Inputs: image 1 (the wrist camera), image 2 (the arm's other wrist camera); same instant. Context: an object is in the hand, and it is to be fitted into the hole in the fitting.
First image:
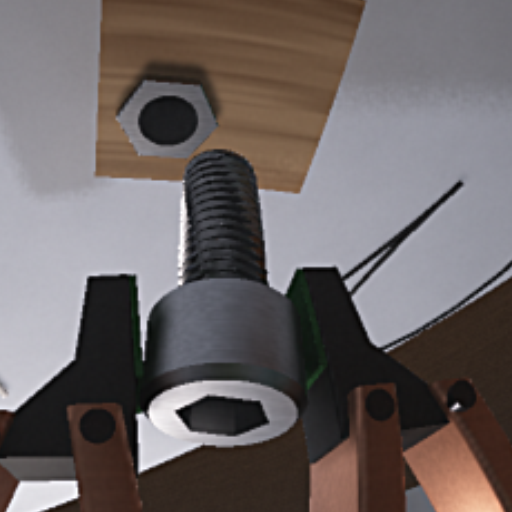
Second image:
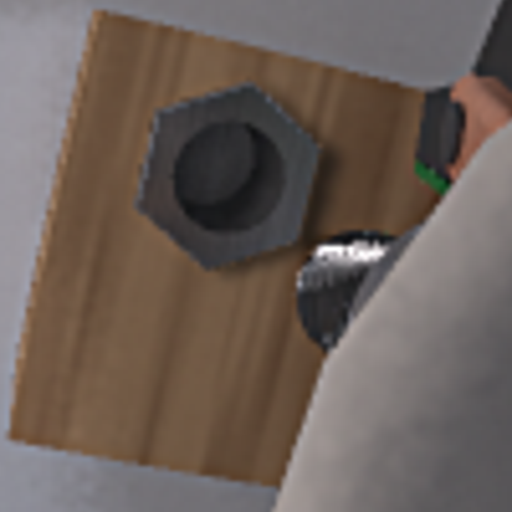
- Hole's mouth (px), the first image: [168, 121]
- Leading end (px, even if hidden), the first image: [219, 177]
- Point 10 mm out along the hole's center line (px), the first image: [171, 140]
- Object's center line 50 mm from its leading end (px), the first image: [223, 386]
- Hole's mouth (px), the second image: [229, 177]
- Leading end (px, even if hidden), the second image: [356, 294]
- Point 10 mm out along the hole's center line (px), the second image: [239, 187]
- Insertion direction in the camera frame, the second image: [-0.17, -0.21, 0.96]
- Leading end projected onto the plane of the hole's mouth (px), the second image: [289, 231]
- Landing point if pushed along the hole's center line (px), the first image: [194, 90]

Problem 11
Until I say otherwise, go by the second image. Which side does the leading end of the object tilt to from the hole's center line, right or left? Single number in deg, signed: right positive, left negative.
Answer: -1.0

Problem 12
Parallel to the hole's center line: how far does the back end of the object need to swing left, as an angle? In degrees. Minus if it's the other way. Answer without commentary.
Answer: 1.0

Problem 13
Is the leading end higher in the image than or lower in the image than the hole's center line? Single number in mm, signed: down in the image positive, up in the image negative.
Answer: 9

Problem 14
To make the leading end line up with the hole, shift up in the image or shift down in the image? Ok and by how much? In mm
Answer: Up, 9 mm

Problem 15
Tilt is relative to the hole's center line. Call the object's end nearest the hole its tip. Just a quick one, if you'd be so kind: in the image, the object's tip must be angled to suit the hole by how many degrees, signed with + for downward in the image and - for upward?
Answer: -6.9°

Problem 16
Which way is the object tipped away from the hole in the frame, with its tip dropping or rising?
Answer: dropping

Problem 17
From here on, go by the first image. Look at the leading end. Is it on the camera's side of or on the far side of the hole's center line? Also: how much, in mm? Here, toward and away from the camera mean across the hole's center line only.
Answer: Camera's side, 9 mm

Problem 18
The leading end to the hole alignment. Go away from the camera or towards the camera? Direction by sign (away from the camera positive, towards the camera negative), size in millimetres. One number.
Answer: 9
